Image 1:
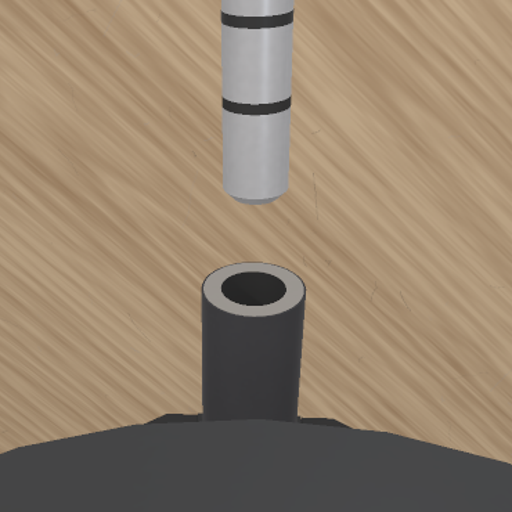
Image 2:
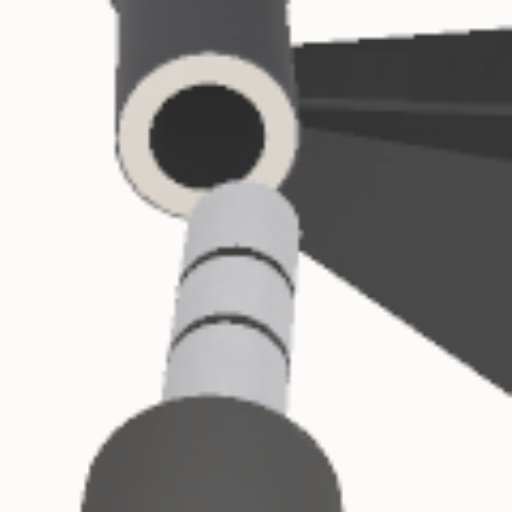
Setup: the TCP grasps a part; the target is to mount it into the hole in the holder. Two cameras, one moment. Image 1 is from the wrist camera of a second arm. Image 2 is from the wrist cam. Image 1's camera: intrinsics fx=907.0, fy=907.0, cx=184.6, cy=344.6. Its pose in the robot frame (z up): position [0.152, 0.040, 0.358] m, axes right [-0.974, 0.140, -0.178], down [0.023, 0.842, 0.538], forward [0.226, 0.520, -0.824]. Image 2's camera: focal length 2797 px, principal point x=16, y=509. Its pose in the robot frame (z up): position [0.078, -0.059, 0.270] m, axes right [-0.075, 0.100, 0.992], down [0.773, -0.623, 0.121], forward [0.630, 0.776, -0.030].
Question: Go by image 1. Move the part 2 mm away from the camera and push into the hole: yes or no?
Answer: No. Tilt the part's tail end 4° towards the camera, pivoting on its tip. Then make that move, and push it straight in.
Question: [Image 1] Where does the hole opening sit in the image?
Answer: x=253, y=288
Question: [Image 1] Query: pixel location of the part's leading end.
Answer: x=255, y=196
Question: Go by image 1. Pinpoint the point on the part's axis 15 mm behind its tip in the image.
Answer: x=257, y=38
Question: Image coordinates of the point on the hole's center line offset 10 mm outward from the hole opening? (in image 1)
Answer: x=256, y=204
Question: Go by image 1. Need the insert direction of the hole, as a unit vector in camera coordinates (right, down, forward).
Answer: [0.02, 0.81, 0.58]
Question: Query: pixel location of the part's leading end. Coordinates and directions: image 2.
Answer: x=244, y=224
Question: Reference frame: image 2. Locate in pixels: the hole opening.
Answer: x=207, y=137
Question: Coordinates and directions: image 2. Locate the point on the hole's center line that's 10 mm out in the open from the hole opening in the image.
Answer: x=210, y=208
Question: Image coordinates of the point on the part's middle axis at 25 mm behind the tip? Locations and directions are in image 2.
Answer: x=218, y=452
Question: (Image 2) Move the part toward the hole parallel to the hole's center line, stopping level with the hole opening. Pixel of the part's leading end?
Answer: x=238, y=139
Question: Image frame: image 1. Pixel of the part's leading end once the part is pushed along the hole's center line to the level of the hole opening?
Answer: x=252, y=298
